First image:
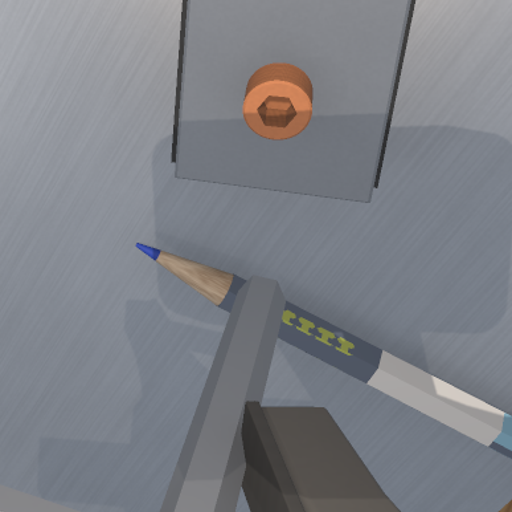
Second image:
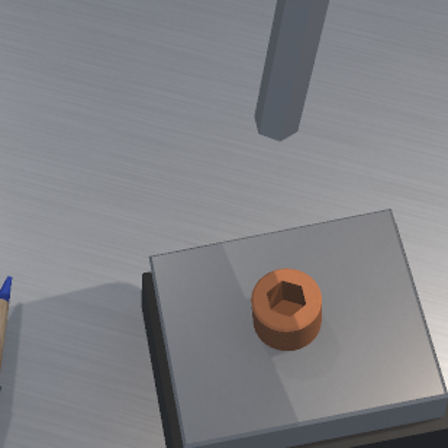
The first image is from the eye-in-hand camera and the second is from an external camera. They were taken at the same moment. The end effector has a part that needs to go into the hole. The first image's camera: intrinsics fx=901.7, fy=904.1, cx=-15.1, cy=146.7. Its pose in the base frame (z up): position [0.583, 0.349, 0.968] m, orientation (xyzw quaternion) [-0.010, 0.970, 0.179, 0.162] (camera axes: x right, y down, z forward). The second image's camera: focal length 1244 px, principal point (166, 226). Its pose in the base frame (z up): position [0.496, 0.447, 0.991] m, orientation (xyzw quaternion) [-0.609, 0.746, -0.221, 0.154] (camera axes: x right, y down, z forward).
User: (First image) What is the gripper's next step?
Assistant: Swing the part's back end 4.6° right and 11.2° farther from the camera, pivoting on its leading end. Shift the part 0.7 mm left and 0.6 mm closer to the camera. Then guide it straight in.
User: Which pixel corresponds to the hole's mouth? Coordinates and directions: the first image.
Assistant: (276, 111)
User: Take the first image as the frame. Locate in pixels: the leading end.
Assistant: (262, 294)
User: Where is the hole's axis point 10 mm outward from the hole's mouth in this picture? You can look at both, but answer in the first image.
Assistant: (273, 138)
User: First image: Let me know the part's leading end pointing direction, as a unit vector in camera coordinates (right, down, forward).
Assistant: [0.40, -0.29, 0.87]
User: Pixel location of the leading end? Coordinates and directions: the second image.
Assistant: (275, 125)
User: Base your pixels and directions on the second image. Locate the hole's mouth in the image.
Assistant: (286, 298)
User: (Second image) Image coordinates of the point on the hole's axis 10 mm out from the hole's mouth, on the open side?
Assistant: (285, 270)
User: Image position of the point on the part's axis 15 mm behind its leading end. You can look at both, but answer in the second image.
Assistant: (293, 42)
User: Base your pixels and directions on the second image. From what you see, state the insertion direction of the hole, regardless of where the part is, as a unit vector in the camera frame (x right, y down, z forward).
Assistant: [0.10, 0.50, 0.86]
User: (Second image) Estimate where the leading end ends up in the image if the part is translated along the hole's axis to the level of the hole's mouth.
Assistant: (283, 303)
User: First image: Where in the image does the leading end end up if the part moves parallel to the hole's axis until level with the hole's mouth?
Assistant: (280, 115)
